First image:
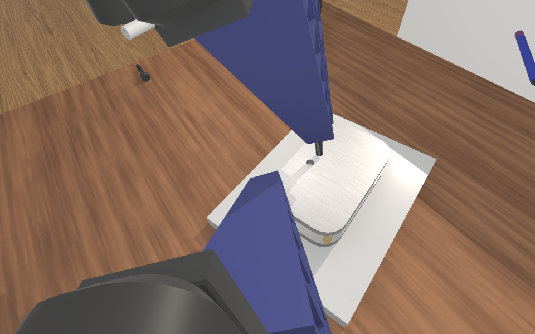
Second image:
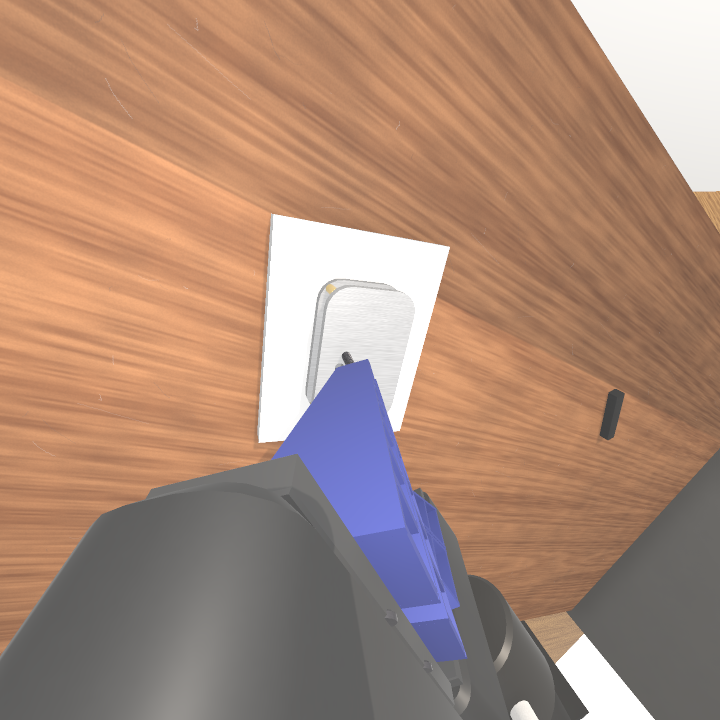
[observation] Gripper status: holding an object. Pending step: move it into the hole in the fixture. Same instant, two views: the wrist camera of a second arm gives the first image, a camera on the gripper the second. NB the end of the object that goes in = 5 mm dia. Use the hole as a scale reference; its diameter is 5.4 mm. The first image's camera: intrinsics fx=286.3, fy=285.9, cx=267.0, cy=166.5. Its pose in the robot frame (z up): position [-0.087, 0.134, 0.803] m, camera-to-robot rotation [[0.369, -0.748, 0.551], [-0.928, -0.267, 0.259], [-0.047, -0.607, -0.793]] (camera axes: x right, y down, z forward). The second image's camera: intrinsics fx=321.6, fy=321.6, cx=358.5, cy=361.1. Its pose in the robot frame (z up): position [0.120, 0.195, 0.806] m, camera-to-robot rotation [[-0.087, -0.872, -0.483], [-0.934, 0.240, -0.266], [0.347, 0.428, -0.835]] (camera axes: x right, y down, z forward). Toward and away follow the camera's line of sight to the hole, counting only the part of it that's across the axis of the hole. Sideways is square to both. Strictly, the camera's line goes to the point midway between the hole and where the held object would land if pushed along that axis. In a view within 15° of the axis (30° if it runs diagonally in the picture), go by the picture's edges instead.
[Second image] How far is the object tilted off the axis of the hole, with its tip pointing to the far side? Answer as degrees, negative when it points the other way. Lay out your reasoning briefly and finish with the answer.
Tip at [345, 355]
10 mm back along its center line: [350, 364]
If it were straight, that would be at [351, 363]
The difference has a component of 0.3 px to the far side
At about 1.6 px/mm, that's 0.3 / 1.6 = 0.2 mm
Its rear end leans asin(0.2 / 10) = 1° that way, so its tip points to the near side
Answer: -1

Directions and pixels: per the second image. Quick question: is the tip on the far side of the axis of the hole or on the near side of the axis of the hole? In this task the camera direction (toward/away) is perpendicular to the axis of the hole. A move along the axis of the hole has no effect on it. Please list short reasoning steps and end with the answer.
The second image: tip at [345, 355], hole at [339, 367]
The first image: tip at [319, 153], hole at [310, 162]
Let g be the gap along the axis, d the offset away from the second image's camera, and s the offset to the right in the second image
s ≈ 6.9 mm
In the second image it looks -3.6 mm out along the axis: 0.53 g + 0.85 d - 0.03 s = -3.6
In the first image it looks 6.7 mm out along the axis: 0.62 g - 0.76 d + 0.18 s = 6.7
Solving: g = 2.2 mm, d = -5.4 mm
Answer: near side

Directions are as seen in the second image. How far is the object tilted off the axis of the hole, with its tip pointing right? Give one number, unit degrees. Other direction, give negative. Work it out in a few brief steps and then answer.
Tip at [345, 355]
10 mm back along its center line: [350, 364]
If it were straight, that would be at [351, 363]
The difference has a component of 2.0 px left
At about 1.9 px/mm, that's 2.0 / 1.9 = 1.1 mm
Its rear end leans asin(1.1 / 10) = 6° that way, so its tip points right
Answer: 6
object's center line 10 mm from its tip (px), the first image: [319, 144]
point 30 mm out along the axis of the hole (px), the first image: [313, 130]
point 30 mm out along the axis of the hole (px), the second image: [357, 394]
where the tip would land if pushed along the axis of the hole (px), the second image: [344, 353]
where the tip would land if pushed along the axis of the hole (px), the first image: [319, 155]

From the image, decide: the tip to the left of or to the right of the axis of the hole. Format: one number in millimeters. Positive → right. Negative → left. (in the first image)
5.3

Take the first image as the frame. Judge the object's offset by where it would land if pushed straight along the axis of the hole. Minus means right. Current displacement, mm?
-5.3 mm

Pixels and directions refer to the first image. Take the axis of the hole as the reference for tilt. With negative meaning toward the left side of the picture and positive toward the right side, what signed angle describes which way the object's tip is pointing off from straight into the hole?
+6°

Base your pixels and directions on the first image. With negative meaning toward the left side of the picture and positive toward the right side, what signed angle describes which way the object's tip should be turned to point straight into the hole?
-6°

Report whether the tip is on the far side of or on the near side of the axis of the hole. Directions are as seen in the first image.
far side

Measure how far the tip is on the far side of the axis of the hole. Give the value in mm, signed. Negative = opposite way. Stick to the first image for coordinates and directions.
7.0
